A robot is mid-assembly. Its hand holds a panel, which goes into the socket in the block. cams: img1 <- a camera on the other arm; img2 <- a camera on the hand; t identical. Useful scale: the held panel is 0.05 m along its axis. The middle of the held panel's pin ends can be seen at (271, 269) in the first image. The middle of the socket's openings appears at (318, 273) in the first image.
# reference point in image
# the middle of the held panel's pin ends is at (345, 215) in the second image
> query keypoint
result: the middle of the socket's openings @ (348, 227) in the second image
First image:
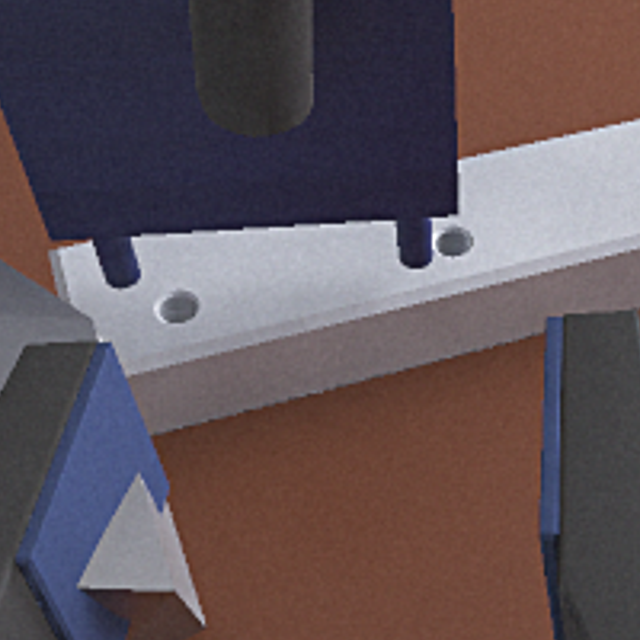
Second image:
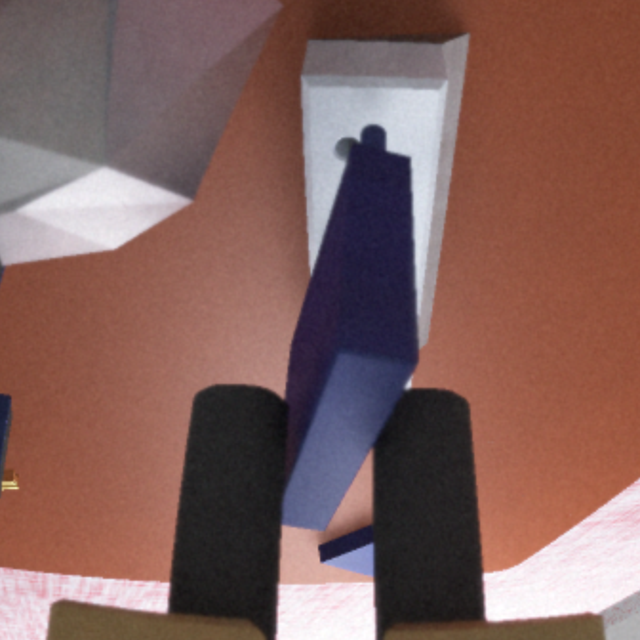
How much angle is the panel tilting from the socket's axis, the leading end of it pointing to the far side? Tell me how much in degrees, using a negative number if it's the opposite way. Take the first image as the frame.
1.3
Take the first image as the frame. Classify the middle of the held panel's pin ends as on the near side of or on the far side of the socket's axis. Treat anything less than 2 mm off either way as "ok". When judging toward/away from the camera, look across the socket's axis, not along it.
ok
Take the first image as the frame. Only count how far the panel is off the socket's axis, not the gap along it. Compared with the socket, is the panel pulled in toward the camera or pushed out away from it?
Pulled in
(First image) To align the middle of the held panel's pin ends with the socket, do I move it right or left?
right
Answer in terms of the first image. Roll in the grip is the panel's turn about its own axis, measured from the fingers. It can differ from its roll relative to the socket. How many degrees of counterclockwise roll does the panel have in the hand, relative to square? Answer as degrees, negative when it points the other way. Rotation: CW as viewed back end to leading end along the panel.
-14.1
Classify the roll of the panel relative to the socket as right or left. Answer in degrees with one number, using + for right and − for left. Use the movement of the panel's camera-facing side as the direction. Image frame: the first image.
-14.1
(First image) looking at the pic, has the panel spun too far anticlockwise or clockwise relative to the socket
clockwise
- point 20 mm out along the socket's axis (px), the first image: (305, 161)
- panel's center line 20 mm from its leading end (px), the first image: (250, 156)
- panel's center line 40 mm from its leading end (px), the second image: (332, 400)
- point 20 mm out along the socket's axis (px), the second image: (344, 307)
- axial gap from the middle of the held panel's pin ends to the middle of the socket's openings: 3 mm
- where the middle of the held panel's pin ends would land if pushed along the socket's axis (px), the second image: (346, 203)
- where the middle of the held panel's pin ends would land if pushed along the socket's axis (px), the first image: (274, 285)
